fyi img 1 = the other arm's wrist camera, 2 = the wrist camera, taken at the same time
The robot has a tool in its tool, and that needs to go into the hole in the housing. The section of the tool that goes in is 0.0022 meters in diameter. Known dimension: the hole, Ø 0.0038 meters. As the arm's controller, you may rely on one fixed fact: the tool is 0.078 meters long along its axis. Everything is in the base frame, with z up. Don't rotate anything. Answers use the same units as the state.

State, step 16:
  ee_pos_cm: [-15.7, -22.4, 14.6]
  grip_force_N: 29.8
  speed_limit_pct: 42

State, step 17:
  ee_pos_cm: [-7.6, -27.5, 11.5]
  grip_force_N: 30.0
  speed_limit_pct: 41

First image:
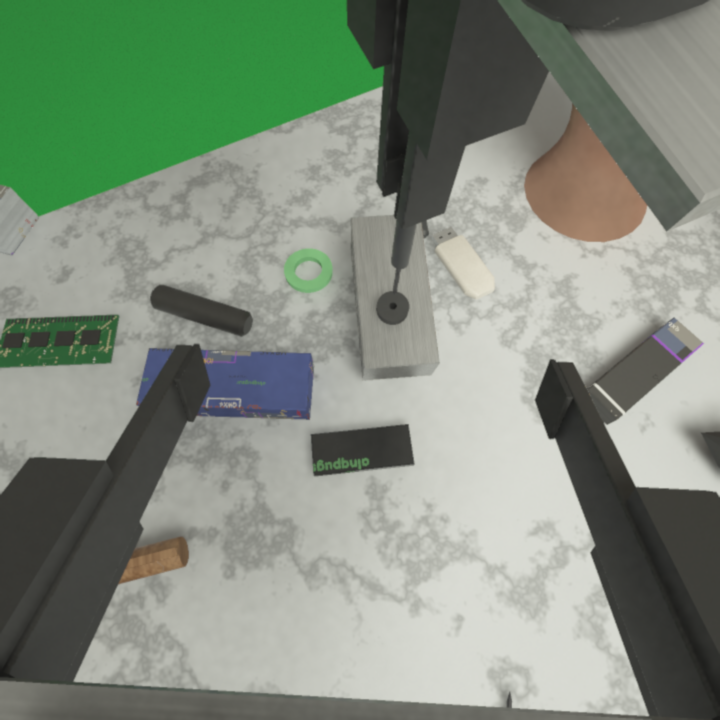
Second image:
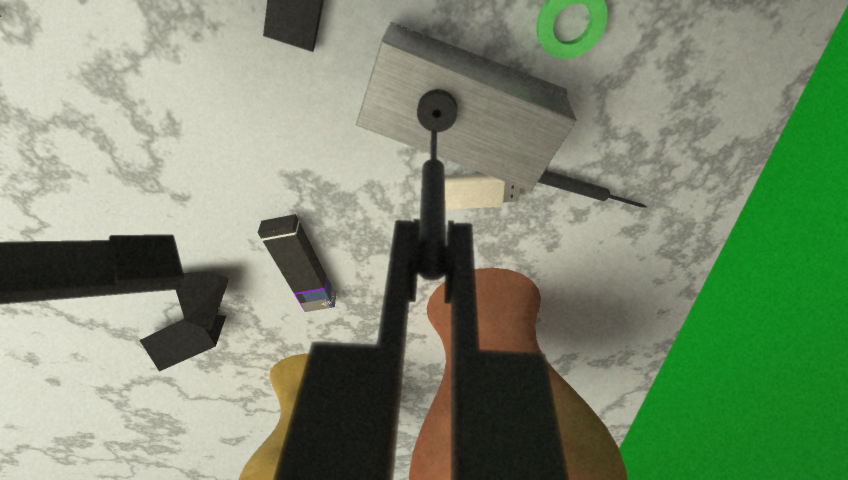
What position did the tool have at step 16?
[-15.7, -22.4, 14.6]
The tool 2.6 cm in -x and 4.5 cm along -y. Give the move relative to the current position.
[-2.6, -4.5, 0.0]
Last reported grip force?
30.0 N
